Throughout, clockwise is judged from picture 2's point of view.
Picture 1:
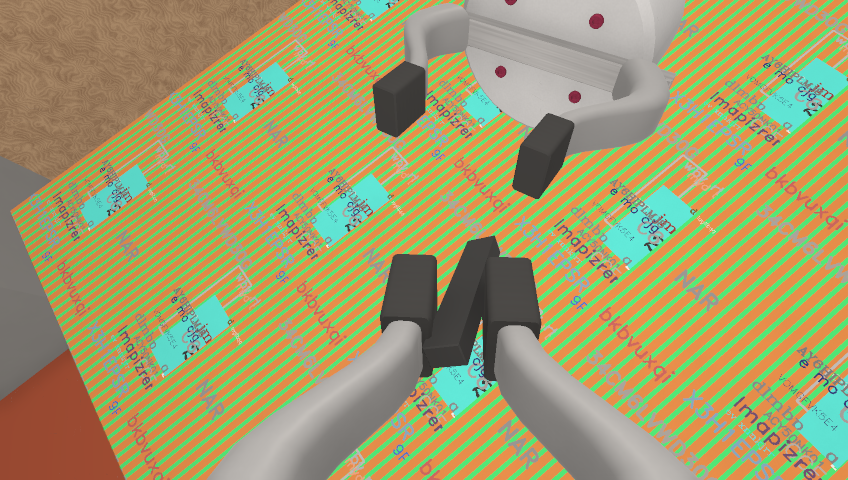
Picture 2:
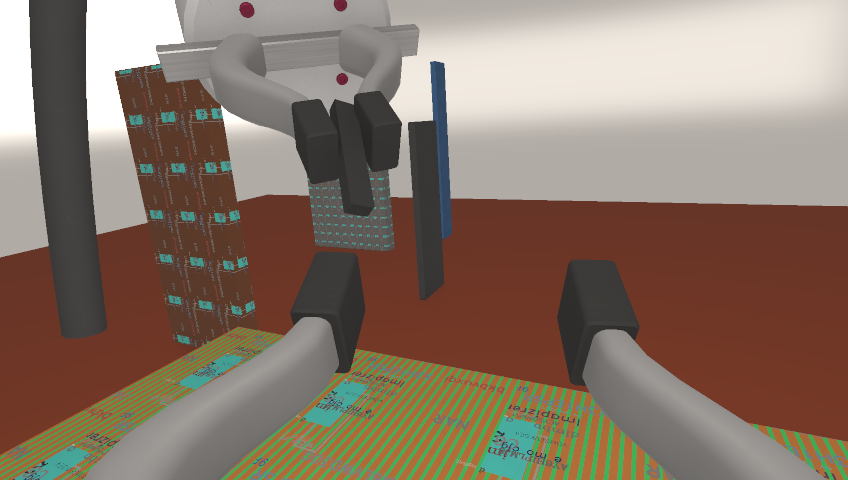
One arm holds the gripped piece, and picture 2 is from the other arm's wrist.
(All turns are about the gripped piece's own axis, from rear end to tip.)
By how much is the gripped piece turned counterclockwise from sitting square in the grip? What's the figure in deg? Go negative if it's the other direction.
-20
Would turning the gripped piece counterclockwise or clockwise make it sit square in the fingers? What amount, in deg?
20° counterclockwise
